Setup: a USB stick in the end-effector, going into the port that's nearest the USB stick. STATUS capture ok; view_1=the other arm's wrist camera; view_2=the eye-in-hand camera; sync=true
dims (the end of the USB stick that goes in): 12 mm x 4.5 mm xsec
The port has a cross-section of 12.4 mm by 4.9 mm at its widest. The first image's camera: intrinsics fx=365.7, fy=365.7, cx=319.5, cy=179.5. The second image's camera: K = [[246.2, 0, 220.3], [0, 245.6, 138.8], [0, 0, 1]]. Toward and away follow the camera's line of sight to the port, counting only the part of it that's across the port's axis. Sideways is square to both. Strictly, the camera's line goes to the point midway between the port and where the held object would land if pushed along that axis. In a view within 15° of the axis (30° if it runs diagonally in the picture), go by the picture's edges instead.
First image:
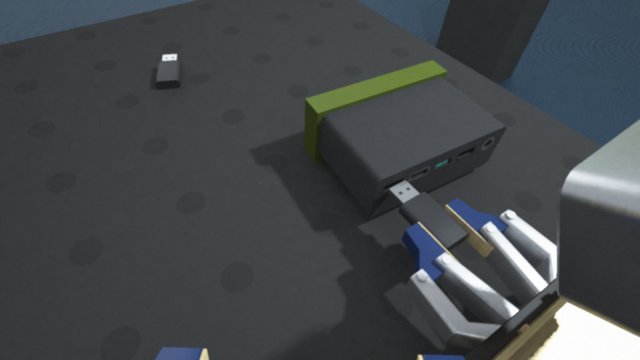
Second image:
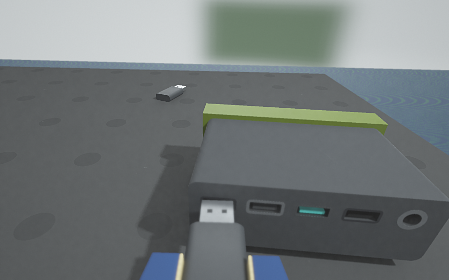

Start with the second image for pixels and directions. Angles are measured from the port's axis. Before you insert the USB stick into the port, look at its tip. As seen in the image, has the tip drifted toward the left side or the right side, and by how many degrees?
The left side, 4 degrees

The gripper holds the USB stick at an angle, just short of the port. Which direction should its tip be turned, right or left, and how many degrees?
Right, 4 degrees

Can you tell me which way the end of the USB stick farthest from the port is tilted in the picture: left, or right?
Right

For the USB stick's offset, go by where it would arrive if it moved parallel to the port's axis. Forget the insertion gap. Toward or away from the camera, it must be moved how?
Away from the camera

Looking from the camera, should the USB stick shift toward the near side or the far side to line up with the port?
Far side

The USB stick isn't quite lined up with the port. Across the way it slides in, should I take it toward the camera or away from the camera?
away
